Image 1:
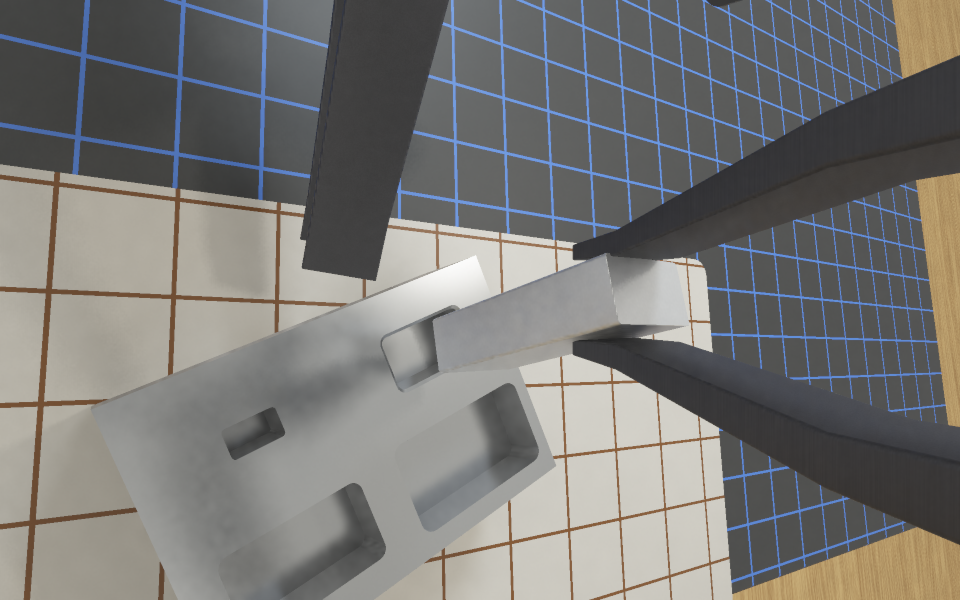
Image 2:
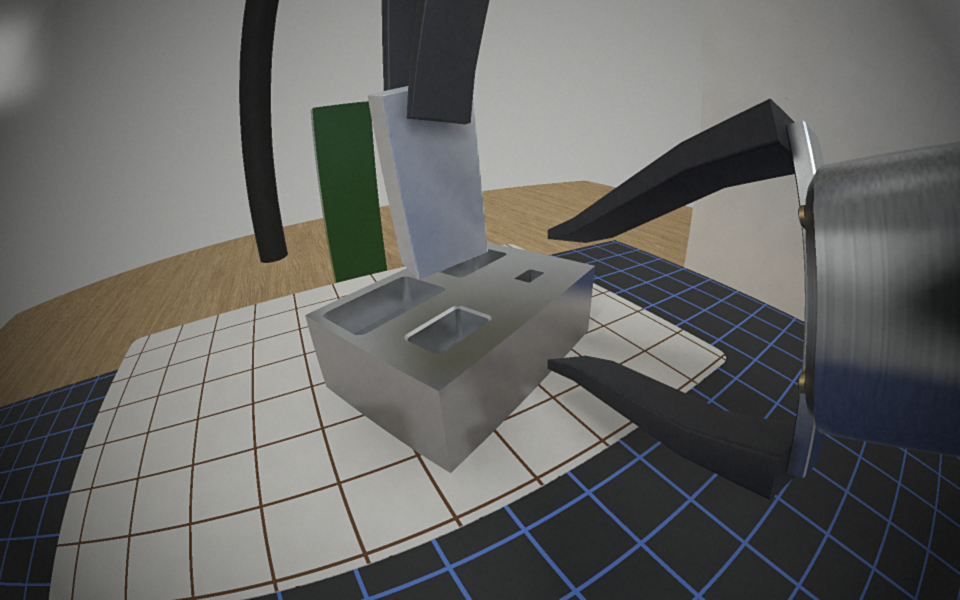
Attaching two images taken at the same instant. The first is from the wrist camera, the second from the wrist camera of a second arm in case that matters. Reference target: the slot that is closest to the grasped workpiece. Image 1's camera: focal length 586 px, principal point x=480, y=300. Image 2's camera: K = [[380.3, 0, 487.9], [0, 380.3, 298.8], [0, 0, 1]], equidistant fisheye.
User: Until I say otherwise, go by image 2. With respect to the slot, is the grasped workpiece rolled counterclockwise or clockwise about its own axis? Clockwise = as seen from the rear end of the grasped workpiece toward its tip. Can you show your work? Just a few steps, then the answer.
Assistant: Across its tip, its midline runs from x=409, y=270 to x=477, y=243
Matched to the slot, that would run from x=417, y=276 to x=468, y=239
So it's rolled about 21° clockwise
Answer: clockwise
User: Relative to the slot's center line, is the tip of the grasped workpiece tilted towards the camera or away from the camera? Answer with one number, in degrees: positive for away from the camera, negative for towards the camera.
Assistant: 10
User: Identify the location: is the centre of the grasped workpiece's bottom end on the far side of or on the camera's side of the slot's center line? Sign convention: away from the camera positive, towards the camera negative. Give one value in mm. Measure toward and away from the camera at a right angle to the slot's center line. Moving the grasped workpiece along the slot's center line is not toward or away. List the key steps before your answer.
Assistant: Image 2: tip at x=444, y=256, slot at x=449, y=327
Image 1: tip at x=473, y=345, slot at x=430, y=347
Let g be the gap along the axis, d the offset away from image 2's camera, and s the offset to the right in image 2
s ≈ 0.6 mm
In image 2 it looks 30.7 mm out along the axis: 0.86 g + 0.51 d = 30.7
In image 1 it looks 1.2 mm across the axis (down is positive): 0.87 d - 0.49 s = 1.2
Solving: g = 34.7 mm, d = 1.7 mm
Answer: 1.7
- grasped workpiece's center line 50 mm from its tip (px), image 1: x=582, y=311
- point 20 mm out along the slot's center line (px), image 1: x=455, y=344
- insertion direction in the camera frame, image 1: [-0.54, 0.13, 0.83]
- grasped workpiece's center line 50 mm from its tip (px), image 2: x=427, y=145
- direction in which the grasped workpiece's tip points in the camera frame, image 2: [0.08, 0.79, 0.61]
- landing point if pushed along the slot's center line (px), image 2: x=450, y=325
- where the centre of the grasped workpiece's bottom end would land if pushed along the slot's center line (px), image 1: x=427, y=350
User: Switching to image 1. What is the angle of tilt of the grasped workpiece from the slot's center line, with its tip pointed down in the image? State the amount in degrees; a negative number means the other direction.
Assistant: 7
